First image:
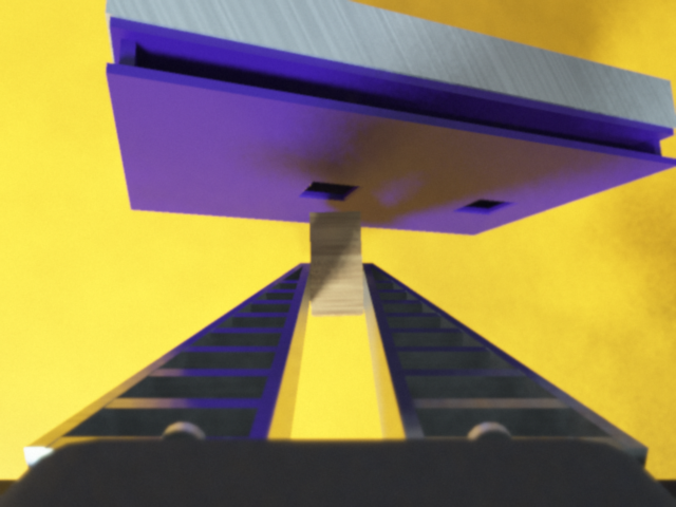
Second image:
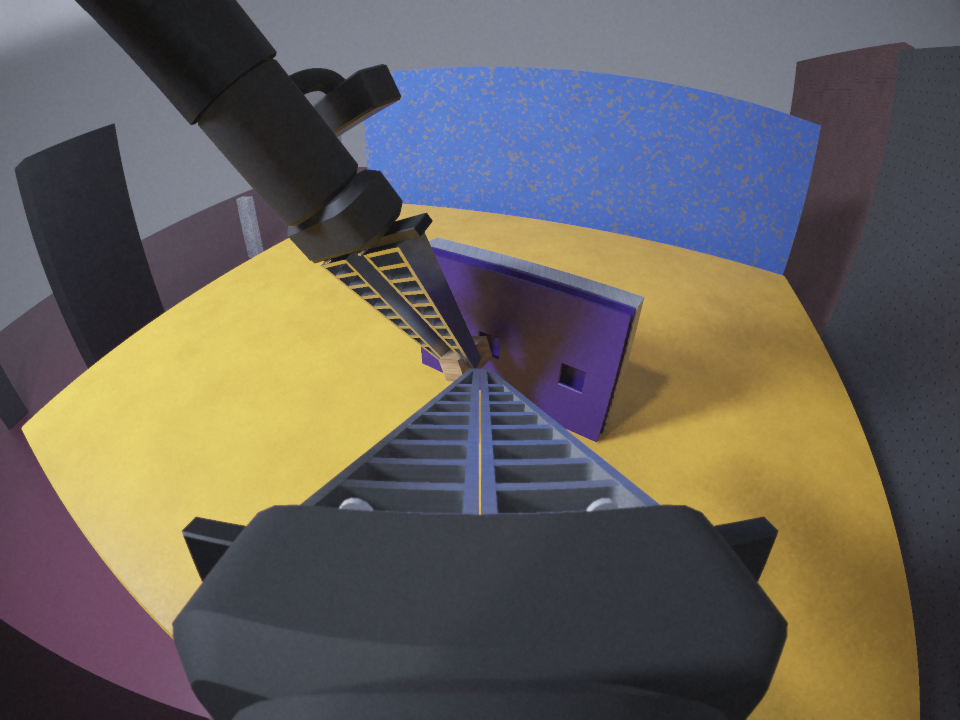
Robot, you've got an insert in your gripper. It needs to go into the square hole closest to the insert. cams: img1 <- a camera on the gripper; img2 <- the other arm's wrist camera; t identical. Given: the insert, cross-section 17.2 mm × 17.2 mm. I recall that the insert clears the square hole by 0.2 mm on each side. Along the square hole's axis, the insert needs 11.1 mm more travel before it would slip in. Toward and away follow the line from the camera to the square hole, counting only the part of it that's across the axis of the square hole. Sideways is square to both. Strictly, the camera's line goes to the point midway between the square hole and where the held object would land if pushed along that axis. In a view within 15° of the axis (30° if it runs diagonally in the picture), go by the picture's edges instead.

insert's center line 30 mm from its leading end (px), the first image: x=337, y=302

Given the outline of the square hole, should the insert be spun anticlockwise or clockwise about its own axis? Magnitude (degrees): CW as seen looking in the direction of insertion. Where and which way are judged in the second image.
clockwise, 20 degrees
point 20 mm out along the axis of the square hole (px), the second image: x=473, y=358
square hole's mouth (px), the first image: x=330, y=192

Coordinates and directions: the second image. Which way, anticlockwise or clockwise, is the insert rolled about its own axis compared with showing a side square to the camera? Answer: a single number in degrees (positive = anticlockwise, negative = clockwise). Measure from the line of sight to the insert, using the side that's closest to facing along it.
-32
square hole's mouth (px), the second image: x=488, y=345
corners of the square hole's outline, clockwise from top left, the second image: x=478, y=331, x=498, y=339, x=498, y=358, x=478, y=350
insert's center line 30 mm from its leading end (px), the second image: x=455, y=367
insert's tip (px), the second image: x=480, y=346

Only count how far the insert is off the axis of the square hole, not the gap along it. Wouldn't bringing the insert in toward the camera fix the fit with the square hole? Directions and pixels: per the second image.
No

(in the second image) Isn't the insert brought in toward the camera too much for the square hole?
Yes
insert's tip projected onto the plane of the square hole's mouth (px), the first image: x=334, y=187
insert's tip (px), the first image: x=334, y=217
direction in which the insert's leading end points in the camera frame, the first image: [-0.03, -0.99, 0.17]
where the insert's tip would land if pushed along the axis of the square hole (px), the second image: x=488, y=339

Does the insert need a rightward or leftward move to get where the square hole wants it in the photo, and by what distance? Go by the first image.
Leftward, 1.6 mm
